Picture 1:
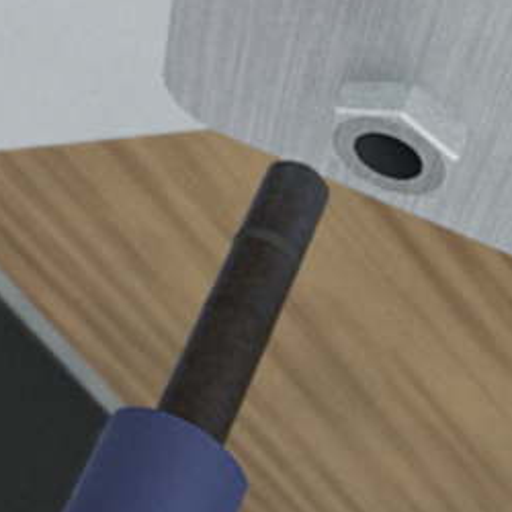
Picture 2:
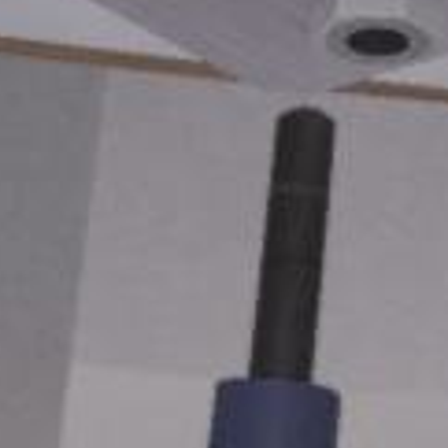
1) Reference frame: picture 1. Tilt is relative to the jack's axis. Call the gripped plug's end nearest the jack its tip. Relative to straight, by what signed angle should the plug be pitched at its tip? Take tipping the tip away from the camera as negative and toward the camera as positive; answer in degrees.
+2°

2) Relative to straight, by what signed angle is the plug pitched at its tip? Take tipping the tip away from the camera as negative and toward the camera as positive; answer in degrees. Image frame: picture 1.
-2°

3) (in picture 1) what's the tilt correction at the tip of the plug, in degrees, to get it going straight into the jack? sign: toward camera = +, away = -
+2°

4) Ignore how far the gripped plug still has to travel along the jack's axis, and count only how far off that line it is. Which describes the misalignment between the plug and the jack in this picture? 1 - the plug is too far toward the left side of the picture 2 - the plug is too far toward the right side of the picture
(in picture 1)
1

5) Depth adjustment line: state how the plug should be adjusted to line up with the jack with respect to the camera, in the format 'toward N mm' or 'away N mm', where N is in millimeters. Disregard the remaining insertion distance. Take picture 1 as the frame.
away 2.9 mm

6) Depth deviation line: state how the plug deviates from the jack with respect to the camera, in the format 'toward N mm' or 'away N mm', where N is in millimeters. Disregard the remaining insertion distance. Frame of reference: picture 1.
toward 2.9 mm
